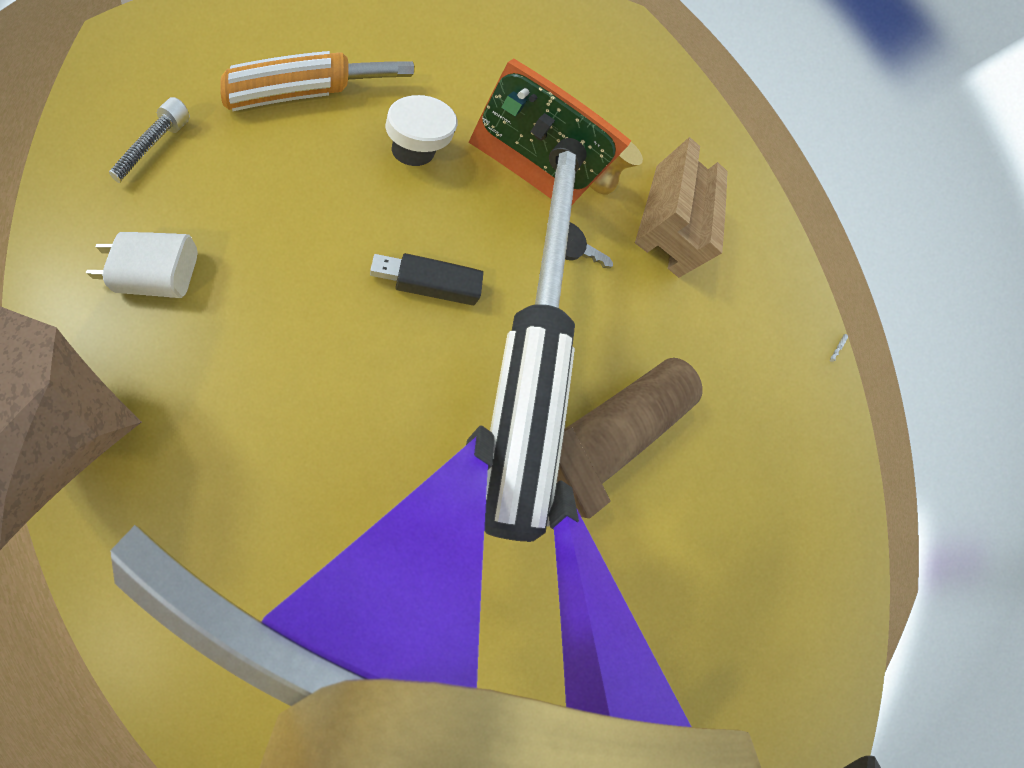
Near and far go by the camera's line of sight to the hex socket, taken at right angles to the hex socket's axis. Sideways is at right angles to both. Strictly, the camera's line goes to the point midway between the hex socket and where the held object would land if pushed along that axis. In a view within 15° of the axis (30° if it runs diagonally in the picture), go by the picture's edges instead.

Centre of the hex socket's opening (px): (563, 161)
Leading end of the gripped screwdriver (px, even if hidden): (567, 156)
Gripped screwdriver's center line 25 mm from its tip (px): (562, 196)
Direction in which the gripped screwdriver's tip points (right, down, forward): [0.16, -0.95, 0.28]
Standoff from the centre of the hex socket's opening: 0.0066 m

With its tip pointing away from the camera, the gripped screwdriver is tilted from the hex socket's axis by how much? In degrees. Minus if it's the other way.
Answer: -1

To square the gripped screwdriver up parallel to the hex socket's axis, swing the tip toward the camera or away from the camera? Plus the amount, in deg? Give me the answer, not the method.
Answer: 1° away

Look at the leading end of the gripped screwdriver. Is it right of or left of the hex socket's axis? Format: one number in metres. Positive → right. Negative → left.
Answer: +0.0001

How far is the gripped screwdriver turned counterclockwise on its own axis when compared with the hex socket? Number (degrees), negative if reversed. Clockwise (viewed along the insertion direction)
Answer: -2

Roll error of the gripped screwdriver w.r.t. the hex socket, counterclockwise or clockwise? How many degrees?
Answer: 2° clockwise

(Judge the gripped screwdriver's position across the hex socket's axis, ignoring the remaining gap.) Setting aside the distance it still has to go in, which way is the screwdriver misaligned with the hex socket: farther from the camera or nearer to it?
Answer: Nearer

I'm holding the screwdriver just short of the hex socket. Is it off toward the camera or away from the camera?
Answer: It's off toward the camera.

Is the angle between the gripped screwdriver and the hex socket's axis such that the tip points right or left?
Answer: Left

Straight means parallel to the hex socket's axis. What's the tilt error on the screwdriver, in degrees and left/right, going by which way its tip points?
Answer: 19° left
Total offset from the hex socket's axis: 0.0090 m
